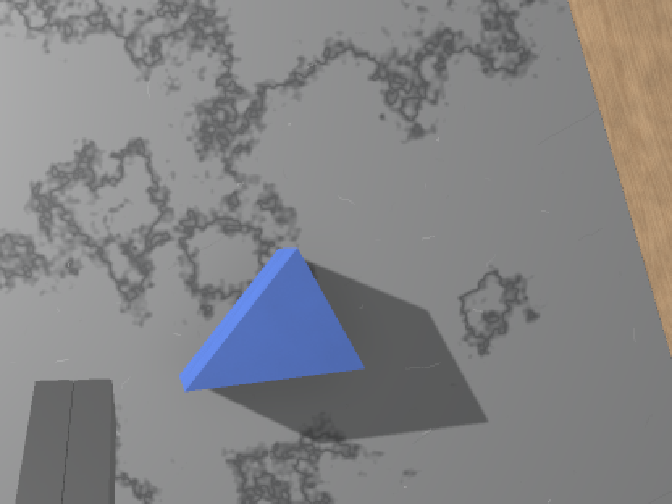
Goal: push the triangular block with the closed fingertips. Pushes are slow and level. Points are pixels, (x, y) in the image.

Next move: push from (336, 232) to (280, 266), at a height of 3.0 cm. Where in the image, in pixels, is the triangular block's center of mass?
(273, 331)

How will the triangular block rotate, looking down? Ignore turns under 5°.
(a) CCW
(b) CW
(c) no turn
a
